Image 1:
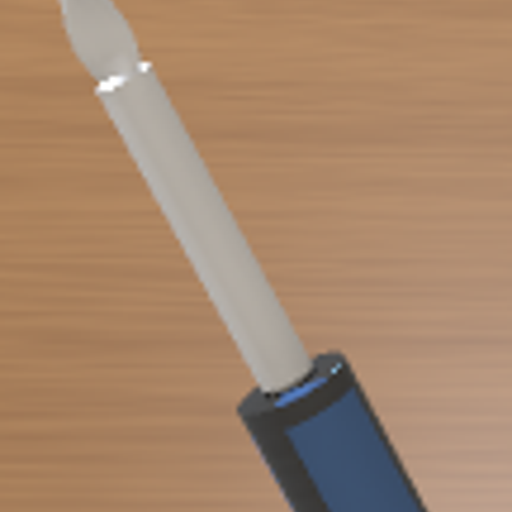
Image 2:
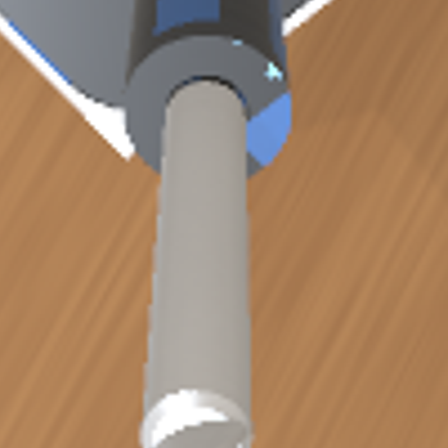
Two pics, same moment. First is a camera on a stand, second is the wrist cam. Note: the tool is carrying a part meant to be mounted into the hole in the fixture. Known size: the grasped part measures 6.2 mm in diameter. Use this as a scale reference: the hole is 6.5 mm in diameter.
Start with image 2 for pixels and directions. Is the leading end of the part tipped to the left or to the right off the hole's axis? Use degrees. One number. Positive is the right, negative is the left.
0
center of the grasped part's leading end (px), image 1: [289, 381]
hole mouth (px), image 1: [290, 383]
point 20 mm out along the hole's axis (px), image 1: [203, 222]
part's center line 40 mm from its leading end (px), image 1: [108, 51]
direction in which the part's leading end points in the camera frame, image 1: [0.41, 0.83, 0.37]
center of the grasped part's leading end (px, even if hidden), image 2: [205, 113]
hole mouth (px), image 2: [206, 112]
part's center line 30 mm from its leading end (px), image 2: [198, 358]
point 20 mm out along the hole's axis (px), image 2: [204, 260]
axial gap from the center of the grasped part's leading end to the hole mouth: 0.2 mm
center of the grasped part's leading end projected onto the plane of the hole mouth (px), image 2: [205, 112]
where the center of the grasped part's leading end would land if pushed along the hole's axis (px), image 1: [290, 383]
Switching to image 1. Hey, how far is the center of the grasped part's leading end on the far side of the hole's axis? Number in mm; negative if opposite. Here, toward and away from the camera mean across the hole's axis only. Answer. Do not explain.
0.1
